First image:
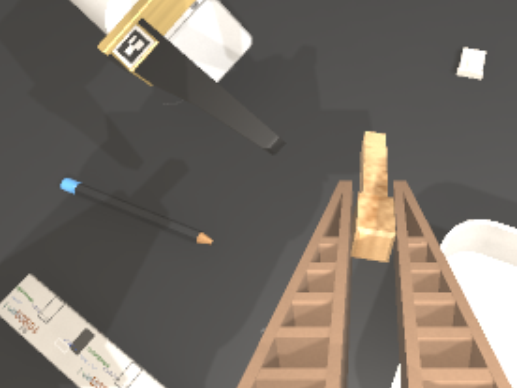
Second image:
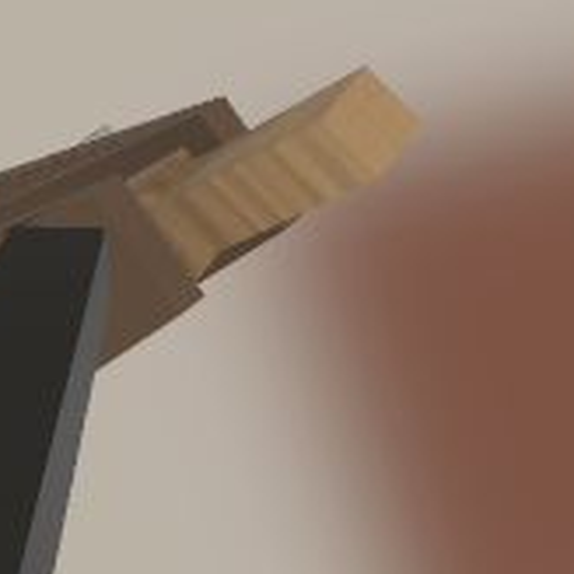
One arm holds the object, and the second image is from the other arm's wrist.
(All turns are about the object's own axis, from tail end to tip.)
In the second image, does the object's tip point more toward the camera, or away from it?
toward
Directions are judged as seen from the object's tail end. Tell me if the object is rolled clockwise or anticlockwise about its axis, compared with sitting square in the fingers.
clockwise
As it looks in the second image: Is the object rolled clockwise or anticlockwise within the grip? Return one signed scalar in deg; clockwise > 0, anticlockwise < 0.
-11
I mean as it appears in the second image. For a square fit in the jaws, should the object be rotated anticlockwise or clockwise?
clockwise
